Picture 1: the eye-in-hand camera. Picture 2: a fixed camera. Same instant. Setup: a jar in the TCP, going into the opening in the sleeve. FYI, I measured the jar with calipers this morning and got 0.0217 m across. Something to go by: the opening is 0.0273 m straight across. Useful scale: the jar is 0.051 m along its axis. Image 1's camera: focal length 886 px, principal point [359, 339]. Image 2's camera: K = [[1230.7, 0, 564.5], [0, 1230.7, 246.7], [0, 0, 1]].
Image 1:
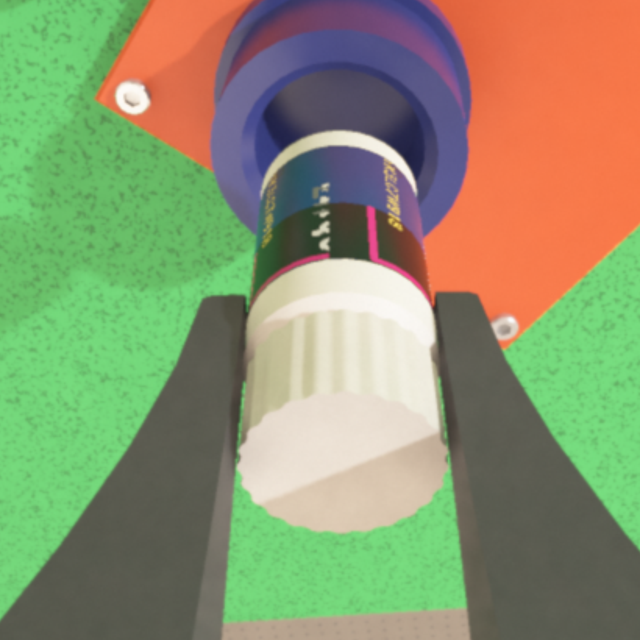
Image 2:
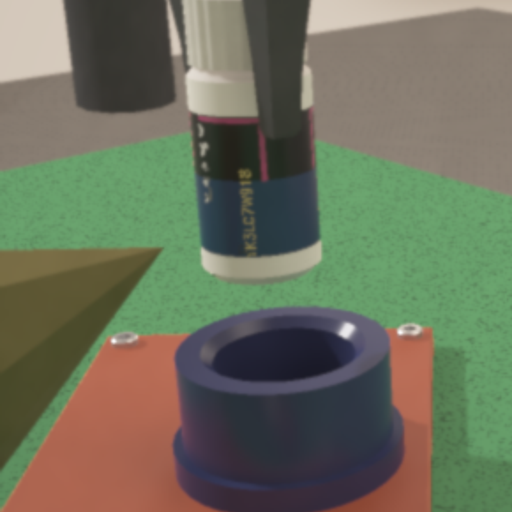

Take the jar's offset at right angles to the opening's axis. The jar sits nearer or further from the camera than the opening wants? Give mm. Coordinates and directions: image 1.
Nearer, 3 mm.
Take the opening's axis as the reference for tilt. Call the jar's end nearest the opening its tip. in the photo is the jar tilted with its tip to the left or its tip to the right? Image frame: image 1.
left
